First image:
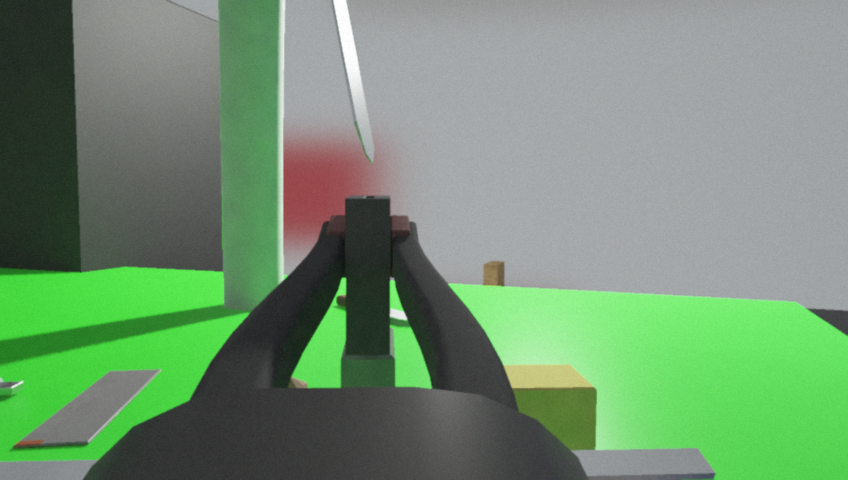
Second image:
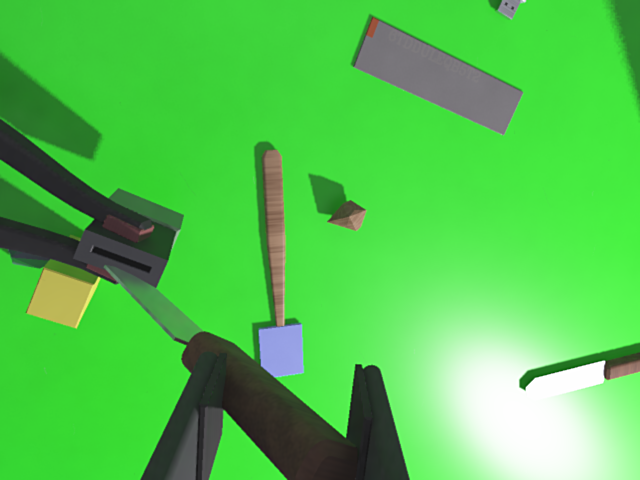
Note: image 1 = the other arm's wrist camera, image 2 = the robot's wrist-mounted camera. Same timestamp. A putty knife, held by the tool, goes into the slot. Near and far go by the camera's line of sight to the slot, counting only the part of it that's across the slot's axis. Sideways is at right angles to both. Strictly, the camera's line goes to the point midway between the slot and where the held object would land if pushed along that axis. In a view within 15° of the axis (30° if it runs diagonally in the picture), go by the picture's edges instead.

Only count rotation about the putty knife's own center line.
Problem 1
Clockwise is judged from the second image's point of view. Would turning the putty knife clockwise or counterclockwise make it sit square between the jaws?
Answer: Counterclockwise
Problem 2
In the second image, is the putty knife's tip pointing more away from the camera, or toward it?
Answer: Away
